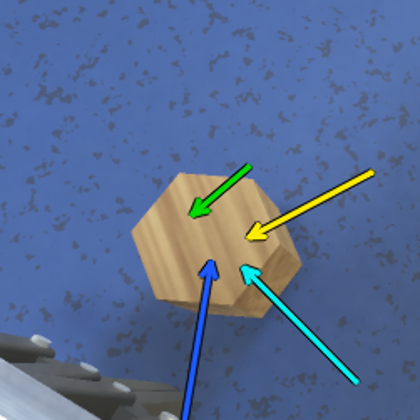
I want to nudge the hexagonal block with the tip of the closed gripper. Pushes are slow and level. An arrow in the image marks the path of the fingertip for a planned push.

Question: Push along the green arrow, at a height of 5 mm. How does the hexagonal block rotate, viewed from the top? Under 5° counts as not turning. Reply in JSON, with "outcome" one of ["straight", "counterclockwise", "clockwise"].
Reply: {"outcome": "counterclockwise"}
